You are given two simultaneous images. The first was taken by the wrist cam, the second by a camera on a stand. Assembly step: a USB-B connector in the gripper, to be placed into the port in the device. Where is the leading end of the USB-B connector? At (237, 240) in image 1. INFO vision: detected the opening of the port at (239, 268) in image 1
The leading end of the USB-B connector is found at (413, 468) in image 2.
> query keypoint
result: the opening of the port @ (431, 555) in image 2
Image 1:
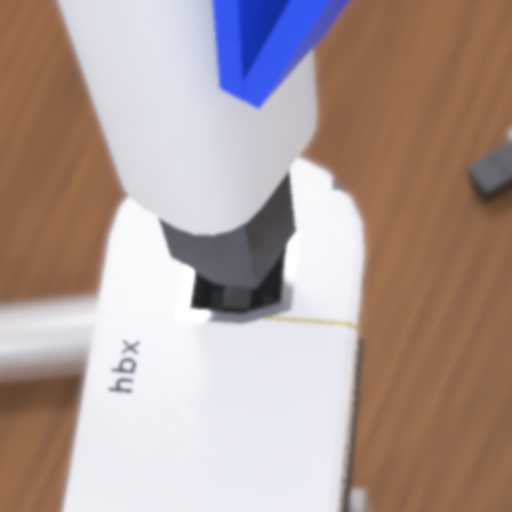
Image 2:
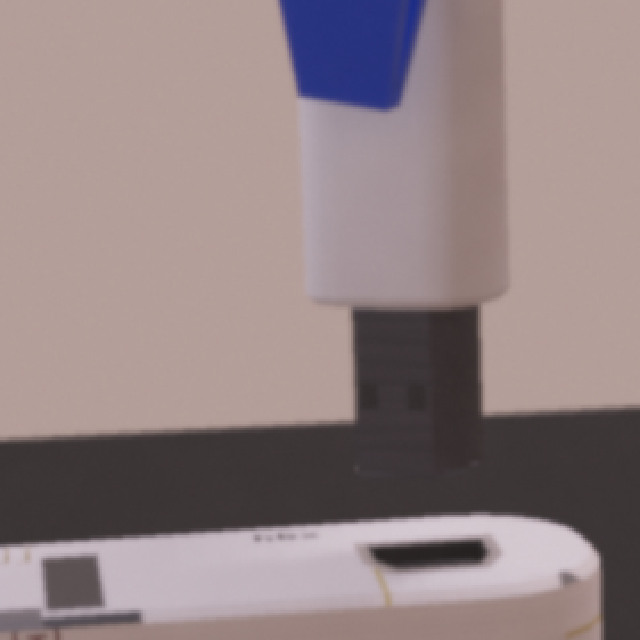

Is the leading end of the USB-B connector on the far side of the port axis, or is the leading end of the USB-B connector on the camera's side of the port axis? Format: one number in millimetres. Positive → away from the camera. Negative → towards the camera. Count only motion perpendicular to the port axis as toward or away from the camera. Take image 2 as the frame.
-0.5
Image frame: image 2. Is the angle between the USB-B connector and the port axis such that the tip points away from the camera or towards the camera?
towards
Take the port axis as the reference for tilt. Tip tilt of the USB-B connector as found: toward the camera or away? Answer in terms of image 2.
As found, the tip is tilted 2° toward the camera.
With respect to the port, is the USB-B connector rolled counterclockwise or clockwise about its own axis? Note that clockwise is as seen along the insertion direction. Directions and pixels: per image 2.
clockwise
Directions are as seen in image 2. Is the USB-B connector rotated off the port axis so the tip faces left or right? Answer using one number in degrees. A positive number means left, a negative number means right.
0
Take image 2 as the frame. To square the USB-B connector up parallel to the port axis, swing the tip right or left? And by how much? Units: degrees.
0°
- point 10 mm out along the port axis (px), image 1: (230, 203)
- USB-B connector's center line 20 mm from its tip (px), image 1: (203, 69)
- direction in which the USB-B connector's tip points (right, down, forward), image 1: [0.16, 0.31, 0.94]
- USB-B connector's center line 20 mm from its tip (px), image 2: (404, 182)
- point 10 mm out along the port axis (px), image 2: (425, 416)
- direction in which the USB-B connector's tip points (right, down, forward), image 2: [0.03, 0.98, 0.20]
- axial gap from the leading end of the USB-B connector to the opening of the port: 6.5 mm
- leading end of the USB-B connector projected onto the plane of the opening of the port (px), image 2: (416, 557)
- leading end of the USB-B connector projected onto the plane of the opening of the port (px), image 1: (242, 280)
